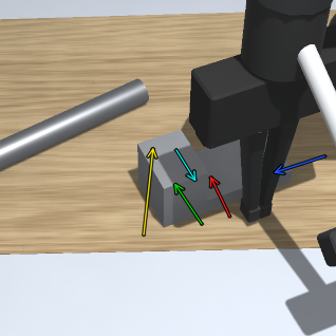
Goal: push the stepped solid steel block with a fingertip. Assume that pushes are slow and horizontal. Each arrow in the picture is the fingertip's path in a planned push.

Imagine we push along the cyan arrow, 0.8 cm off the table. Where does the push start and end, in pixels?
From (176, 149) to (195, 180)

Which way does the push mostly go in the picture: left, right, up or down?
down

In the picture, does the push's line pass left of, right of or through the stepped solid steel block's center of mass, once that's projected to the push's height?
Through it

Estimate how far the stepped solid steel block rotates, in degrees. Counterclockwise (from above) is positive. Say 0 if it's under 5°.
0
